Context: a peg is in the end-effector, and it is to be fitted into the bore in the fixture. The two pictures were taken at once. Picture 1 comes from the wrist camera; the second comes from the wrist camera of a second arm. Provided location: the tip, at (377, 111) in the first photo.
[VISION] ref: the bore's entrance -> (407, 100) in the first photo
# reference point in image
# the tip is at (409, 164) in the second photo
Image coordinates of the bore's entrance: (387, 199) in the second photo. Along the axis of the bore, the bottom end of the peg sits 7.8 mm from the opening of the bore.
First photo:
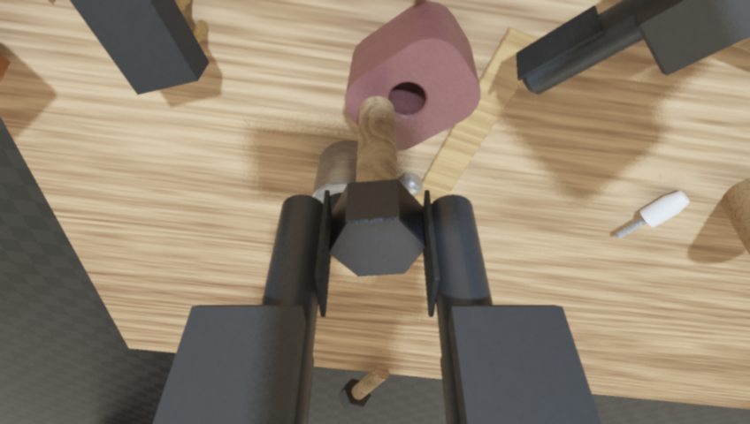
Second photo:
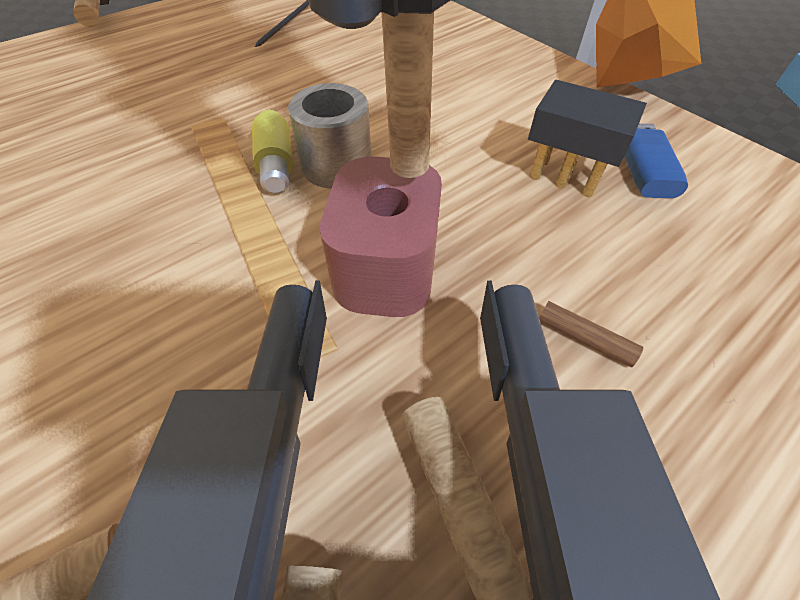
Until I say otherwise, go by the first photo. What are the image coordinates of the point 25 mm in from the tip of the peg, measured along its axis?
(377, 156)

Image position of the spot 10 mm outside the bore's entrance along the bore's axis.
(407, 115)

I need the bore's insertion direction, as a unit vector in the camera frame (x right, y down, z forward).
[0.04, -0.71, 0.70]

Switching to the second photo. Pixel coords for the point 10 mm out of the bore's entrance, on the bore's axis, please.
(386, 174)

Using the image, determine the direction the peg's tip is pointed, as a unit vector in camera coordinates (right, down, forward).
[0.02, 0.56, 0.83]

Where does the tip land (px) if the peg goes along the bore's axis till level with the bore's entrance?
(409, 184)

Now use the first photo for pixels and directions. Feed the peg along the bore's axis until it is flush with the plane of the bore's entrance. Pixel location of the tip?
(377, 99)

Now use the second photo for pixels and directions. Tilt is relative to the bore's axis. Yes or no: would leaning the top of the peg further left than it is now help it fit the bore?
no

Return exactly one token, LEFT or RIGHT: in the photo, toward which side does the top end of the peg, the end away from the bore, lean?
LEFT

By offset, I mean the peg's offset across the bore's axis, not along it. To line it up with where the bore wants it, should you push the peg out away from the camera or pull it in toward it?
Pull in

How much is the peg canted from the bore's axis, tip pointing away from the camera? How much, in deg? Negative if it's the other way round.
2
